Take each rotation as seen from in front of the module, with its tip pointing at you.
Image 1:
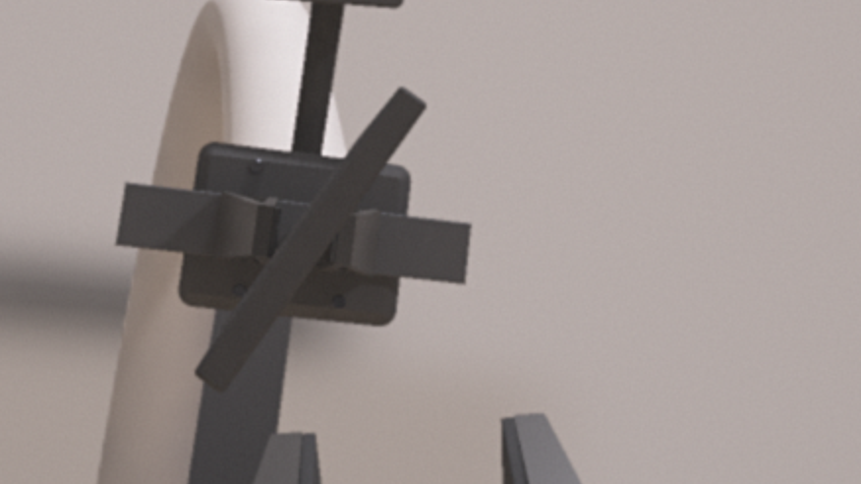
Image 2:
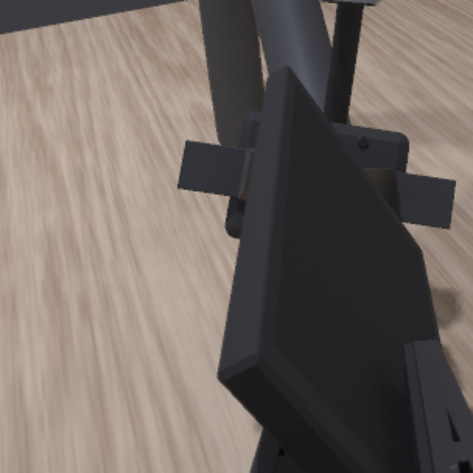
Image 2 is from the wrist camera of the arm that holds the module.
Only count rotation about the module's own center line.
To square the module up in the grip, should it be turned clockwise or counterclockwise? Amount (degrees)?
Counterclockwise, 28.7°
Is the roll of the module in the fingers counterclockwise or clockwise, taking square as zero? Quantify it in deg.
Clockwise, 28.7°
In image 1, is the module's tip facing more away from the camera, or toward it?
Toward
